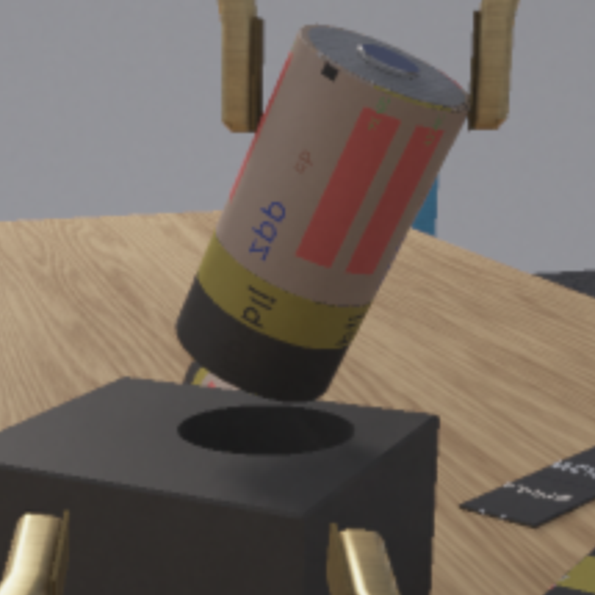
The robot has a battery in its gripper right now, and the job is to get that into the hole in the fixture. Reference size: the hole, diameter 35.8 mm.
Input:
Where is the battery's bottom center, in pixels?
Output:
[252, 354]
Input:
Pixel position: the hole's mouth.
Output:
[265, 428]
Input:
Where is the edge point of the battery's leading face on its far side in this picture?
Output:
[259, 320]
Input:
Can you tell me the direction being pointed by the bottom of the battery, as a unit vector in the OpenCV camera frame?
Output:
[-0.33, 0.77, 0.54]
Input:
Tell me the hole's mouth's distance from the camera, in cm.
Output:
27.8 cm
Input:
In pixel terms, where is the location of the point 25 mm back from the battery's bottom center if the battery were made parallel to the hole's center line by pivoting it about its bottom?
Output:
[252, 227]
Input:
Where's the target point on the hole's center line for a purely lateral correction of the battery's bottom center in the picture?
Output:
[266, 354]
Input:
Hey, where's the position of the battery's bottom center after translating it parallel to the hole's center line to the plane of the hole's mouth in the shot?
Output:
[251, 429]
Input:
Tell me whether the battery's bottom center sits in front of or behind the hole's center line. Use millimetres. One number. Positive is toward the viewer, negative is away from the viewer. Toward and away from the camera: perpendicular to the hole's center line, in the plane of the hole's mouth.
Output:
0.6
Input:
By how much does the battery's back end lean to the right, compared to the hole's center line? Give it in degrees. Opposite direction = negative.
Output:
22
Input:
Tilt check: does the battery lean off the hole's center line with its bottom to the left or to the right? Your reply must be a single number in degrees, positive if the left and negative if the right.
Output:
22
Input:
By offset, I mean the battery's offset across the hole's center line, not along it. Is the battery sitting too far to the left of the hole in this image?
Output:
Yes
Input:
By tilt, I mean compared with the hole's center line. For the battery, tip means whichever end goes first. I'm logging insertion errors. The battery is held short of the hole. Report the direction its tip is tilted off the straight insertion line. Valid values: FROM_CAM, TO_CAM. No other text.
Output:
FROM_CAM
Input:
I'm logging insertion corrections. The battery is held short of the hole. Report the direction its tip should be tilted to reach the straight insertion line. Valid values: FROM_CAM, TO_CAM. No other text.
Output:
TO_CAM
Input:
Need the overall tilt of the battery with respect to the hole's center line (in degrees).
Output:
26
